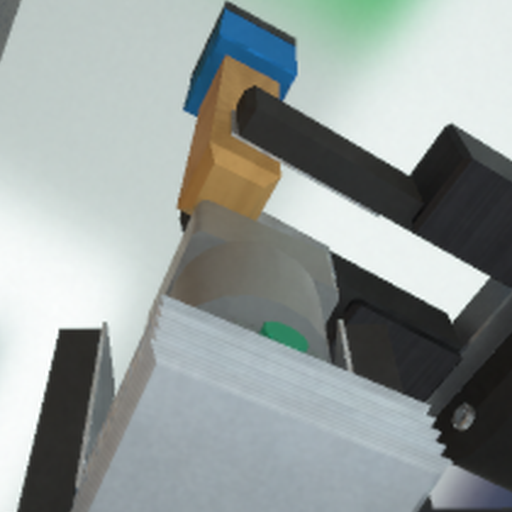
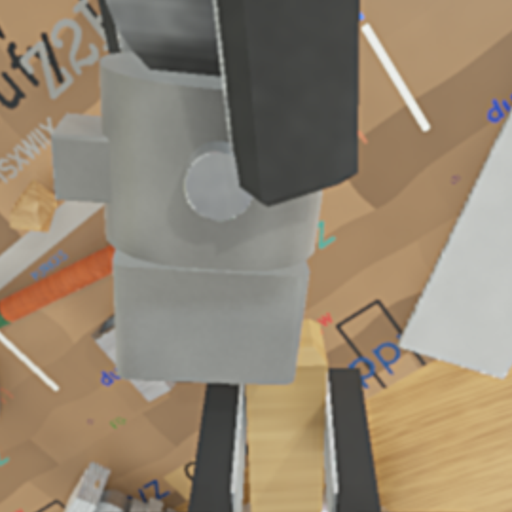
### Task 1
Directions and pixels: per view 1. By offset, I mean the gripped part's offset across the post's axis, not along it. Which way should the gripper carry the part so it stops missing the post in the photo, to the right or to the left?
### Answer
It should carry it to the left.

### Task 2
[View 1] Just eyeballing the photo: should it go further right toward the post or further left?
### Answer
It should go further left.

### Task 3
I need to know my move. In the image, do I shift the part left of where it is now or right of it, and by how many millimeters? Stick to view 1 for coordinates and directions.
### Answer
Left of it, 3 mm

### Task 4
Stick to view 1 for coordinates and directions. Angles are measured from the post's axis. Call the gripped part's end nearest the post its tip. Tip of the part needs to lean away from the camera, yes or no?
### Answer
No

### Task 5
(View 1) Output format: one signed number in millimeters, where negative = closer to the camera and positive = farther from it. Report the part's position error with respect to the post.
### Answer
14

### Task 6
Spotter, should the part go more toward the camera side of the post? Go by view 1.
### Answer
Yes

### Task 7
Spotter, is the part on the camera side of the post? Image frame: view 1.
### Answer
No

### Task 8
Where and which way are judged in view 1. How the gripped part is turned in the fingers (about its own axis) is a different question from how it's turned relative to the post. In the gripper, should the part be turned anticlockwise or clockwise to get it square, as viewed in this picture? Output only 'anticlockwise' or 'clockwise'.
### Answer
anticlockwise

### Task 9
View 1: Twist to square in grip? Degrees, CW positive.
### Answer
-25°

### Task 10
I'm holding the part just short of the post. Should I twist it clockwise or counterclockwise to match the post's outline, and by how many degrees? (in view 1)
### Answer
Clockwise, 3 degrees.

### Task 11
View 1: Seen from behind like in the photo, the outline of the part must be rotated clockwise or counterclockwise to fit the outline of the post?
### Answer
clockwise
